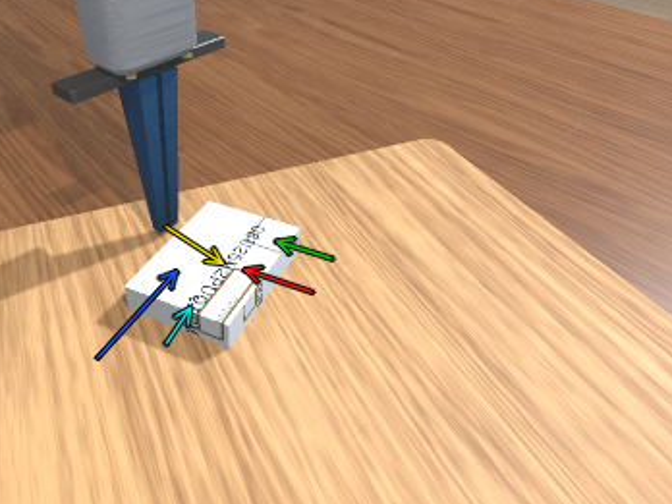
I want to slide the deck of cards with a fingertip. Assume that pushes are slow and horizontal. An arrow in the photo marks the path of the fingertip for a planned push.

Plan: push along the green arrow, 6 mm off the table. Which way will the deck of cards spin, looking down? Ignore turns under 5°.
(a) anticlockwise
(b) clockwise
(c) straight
a
